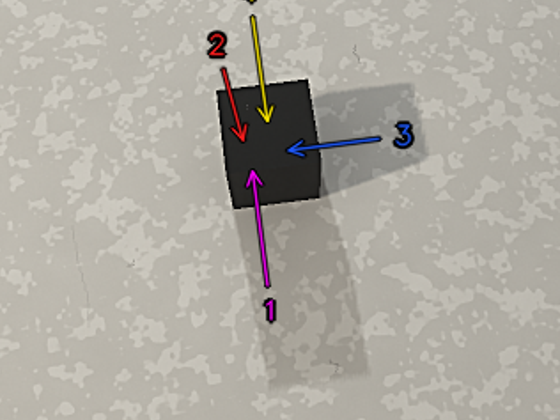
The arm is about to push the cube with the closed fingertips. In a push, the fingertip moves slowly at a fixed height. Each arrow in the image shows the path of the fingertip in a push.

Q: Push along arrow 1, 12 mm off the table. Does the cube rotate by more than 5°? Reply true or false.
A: true

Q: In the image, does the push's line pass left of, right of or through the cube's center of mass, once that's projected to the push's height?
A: Left of it

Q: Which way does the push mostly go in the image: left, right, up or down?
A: up
